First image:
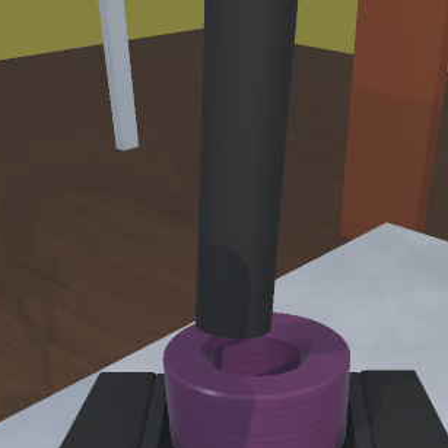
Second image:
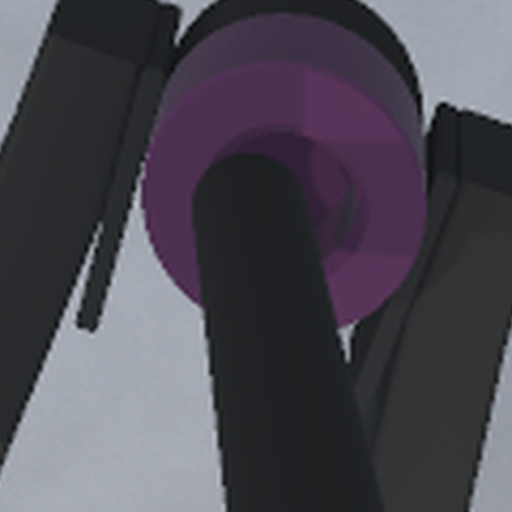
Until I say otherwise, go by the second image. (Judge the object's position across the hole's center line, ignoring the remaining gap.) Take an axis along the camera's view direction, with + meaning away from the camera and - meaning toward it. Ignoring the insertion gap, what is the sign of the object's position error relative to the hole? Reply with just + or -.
-
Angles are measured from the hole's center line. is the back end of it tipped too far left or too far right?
right
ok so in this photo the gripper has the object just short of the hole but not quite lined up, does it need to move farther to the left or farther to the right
farther to the right
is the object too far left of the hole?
yes
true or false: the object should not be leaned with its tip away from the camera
true
